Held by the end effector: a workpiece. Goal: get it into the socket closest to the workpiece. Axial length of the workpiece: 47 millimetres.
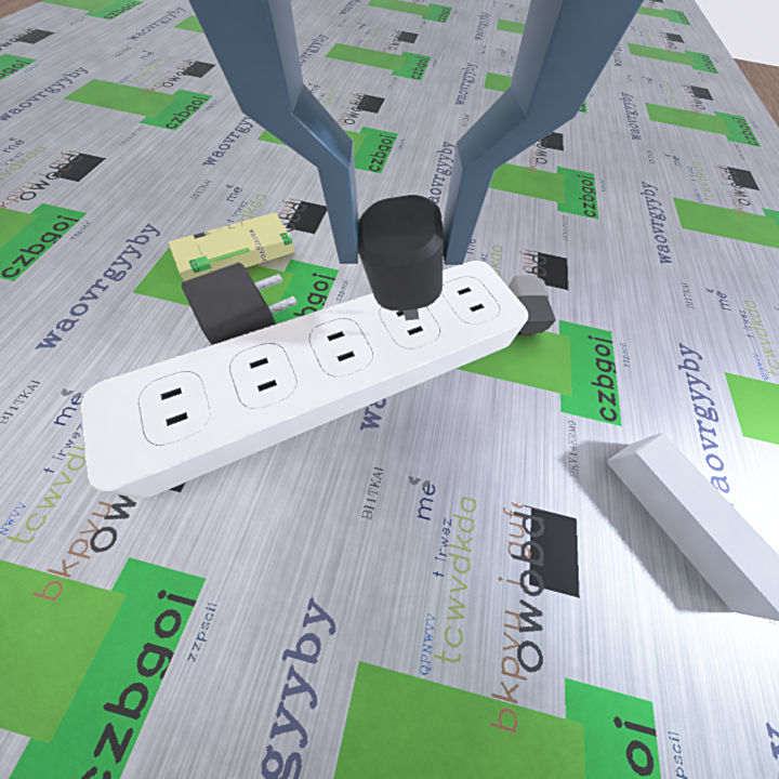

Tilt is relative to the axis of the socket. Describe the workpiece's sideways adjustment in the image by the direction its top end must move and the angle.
Right, 11°

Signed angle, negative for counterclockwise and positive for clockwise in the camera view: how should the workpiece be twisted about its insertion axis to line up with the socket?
-26°

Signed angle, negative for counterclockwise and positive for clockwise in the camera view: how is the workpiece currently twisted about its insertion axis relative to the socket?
26°

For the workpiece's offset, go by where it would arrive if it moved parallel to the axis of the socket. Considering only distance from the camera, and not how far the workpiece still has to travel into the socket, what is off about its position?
It is too close to the camera

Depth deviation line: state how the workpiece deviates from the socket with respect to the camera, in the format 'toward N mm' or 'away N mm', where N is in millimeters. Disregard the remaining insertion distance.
toward 4.5 mm

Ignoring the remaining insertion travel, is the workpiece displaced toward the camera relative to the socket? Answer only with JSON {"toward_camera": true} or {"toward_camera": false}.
{"toward_camera": true}

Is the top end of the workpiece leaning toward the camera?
Yes

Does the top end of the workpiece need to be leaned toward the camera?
No
